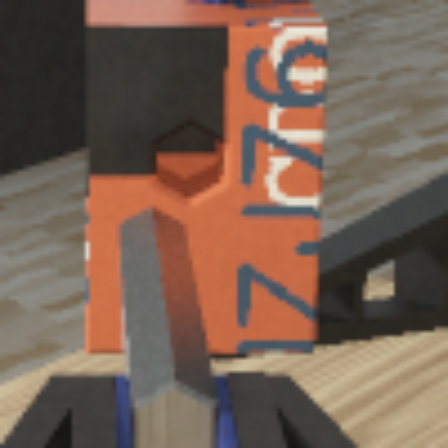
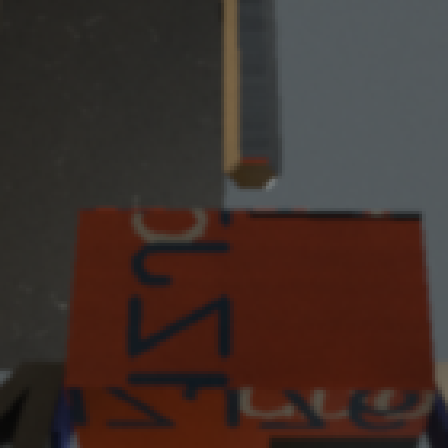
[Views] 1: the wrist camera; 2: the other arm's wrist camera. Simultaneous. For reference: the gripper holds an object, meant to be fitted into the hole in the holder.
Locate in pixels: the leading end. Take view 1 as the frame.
[151, 241]

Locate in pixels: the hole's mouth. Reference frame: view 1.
[190, 164]

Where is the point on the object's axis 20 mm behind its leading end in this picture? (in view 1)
[162, 328]

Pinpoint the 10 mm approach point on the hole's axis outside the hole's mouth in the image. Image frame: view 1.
[197, 194]

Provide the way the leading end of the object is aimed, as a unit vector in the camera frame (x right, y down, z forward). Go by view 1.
[-0.01, -0.37, 0.93]

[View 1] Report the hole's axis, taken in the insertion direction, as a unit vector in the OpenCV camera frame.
[0.00, -0.36, 0.93]

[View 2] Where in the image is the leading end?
[253, 176]

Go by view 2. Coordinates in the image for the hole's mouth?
[278, 279]

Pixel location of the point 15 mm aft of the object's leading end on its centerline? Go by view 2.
[251, 72]

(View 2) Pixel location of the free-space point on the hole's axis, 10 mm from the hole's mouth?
[276, 198]

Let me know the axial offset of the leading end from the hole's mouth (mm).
15.9

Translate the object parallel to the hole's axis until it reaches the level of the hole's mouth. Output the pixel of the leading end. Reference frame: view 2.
[253, 301]

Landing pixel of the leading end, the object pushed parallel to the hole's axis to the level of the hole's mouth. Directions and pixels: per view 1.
[145, 188]

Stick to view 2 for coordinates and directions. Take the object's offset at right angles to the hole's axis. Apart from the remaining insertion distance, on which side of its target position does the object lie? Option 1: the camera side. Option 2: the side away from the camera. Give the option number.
2

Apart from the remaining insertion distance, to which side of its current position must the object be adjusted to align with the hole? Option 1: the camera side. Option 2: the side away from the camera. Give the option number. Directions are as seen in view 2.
1
